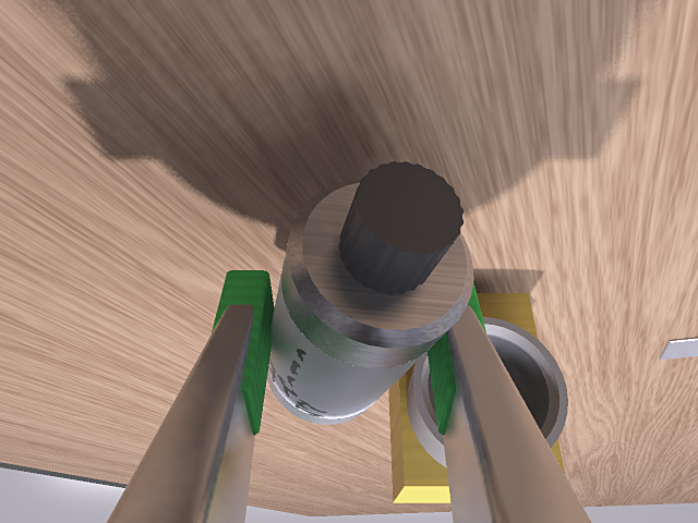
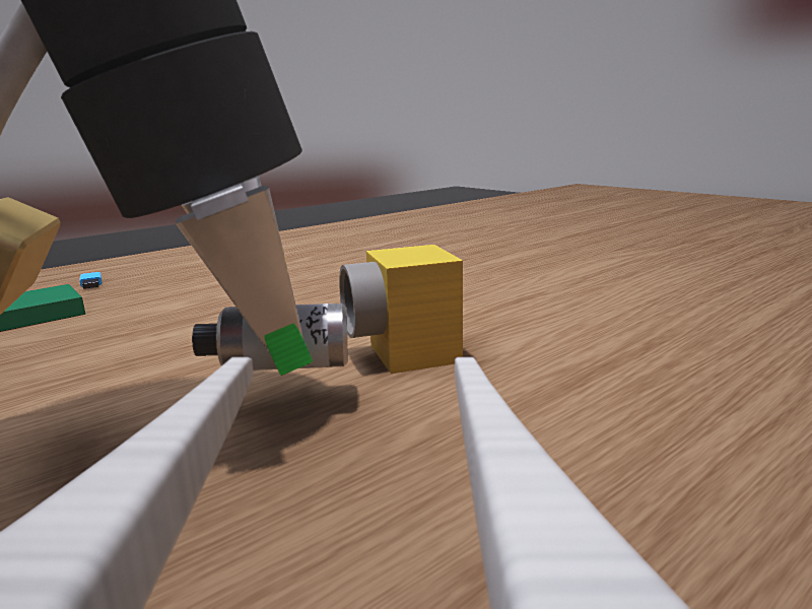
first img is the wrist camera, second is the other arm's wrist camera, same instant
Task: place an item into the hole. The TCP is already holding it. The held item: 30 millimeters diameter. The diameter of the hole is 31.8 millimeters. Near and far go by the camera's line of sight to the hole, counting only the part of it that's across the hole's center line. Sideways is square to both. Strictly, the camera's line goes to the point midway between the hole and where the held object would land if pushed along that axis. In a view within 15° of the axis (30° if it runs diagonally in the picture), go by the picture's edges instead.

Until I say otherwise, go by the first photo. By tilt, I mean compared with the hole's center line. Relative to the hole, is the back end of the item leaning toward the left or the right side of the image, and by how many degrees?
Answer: Toward the right side, 12 degrees
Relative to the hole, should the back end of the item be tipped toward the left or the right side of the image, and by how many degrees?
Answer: Toward the left side, 12 degrees
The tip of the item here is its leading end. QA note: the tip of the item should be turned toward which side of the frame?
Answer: Right
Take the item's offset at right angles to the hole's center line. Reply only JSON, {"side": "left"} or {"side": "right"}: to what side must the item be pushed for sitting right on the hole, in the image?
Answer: {"side": "right"}
